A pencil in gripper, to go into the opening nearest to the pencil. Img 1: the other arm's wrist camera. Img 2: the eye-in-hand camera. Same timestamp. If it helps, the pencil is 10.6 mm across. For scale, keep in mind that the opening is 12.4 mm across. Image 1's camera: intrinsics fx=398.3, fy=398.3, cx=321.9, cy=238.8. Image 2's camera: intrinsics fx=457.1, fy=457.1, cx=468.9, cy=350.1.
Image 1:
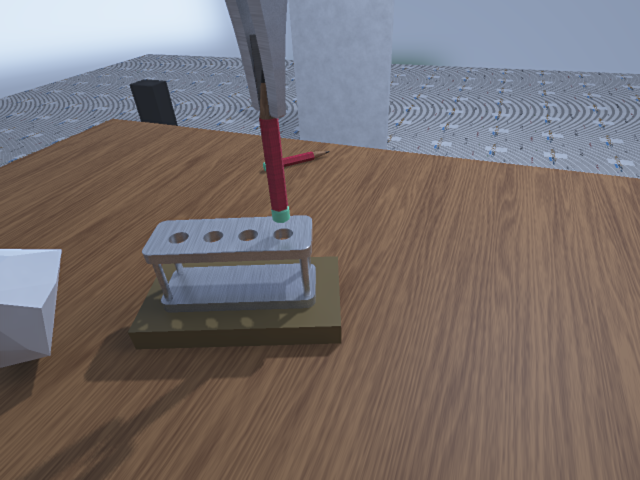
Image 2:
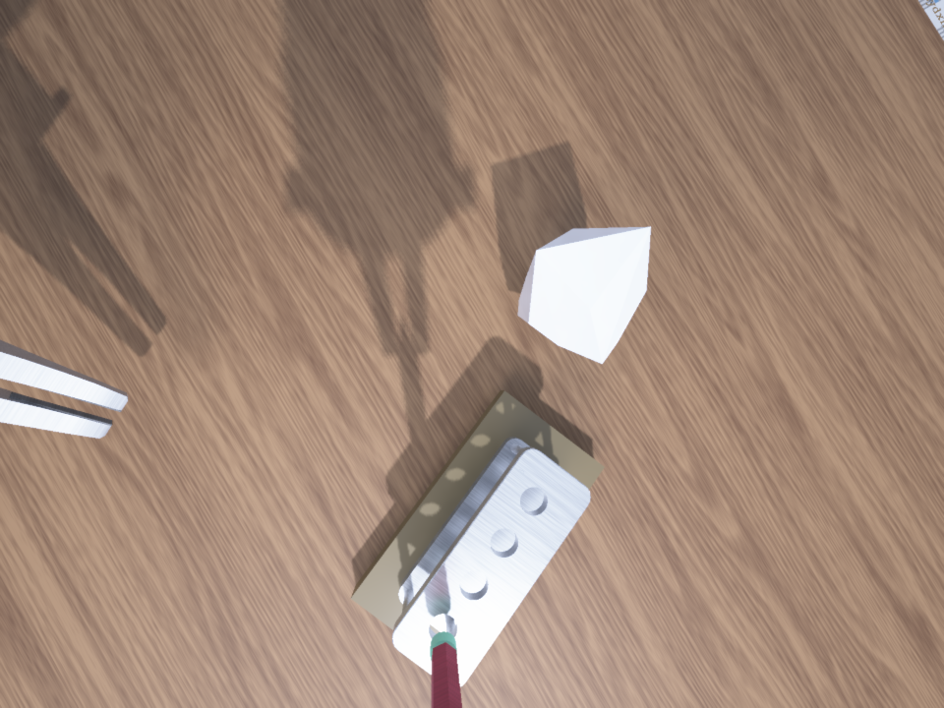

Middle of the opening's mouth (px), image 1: [283, 233]
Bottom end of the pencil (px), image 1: [281, 219]
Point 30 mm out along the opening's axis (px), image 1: [277, 191]
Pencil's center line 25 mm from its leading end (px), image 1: [276, 182]
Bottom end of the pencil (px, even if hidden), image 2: [443, 643]
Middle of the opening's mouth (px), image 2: [443, 629]
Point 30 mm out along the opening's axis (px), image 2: [445, 673]
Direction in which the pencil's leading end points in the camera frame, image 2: [-0.08, 0.08, 0.99]
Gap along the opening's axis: 11.0 mm
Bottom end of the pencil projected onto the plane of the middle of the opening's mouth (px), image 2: [442, 629]
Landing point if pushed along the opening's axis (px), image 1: [283, 234]
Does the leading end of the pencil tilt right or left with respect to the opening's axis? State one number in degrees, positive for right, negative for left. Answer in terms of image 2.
0
